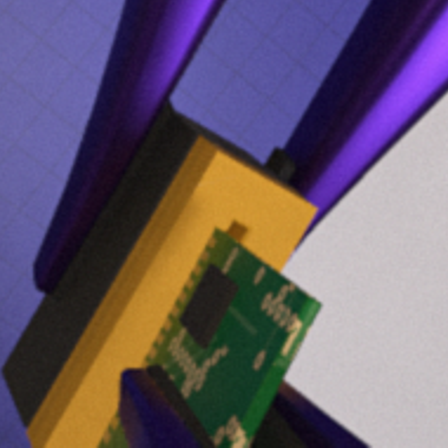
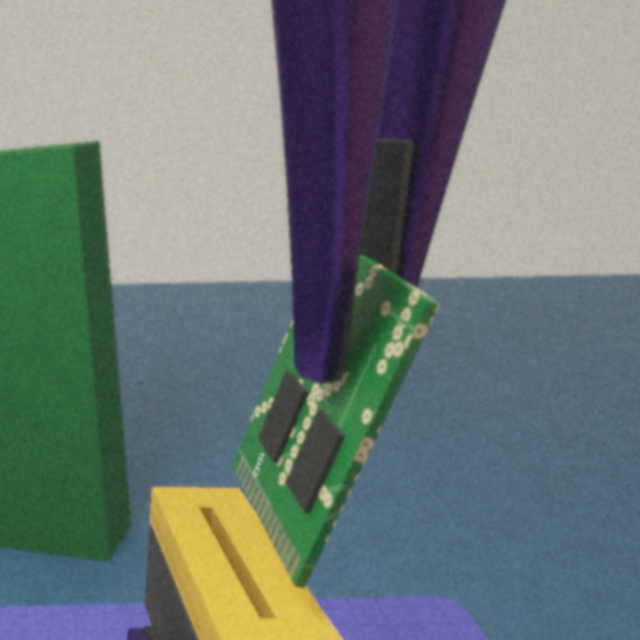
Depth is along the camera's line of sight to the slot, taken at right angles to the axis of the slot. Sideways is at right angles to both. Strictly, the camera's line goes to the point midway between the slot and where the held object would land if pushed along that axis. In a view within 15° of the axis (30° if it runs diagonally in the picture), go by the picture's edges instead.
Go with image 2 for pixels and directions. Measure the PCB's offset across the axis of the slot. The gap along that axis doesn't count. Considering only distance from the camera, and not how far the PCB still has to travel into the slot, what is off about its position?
It is too far from the camera
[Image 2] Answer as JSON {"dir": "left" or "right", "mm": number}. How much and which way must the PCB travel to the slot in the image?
{"dir": "left", "mm": 4.1}
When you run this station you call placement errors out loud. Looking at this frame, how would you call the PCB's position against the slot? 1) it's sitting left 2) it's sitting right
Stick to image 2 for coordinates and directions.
2
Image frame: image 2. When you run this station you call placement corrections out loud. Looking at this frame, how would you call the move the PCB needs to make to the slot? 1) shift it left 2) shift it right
1
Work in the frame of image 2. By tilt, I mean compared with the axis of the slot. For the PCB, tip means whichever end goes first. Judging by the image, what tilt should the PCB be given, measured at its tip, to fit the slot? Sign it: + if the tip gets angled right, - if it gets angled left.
15.2°
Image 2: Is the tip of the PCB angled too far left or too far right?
Too far left
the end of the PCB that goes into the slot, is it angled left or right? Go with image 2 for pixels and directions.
left
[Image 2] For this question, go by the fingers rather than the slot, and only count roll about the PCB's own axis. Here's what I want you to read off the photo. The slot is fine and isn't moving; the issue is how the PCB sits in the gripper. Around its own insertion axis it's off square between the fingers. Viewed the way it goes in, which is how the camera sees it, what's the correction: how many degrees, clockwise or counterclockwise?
29.9 degrees counterclockwise
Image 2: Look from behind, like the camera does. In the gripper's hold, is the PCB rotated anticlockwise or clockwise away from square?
It's rotated clockwise by 29.9 degrees.
